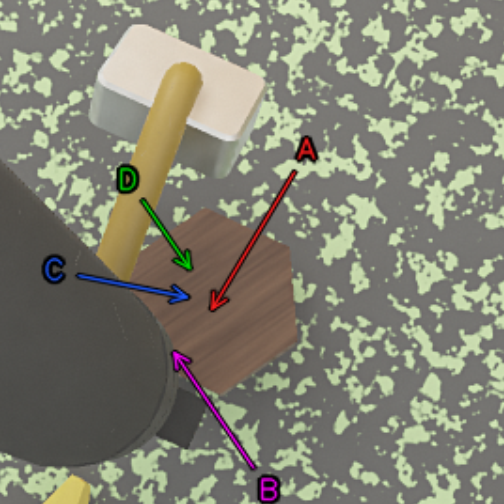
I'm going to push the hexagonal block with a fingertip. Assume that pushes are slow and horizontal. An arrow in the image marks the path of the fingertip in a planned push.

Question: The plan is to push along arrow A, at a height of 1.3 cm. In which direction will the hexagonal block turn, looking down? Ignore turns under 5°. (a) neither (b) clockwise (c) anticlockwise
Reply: a
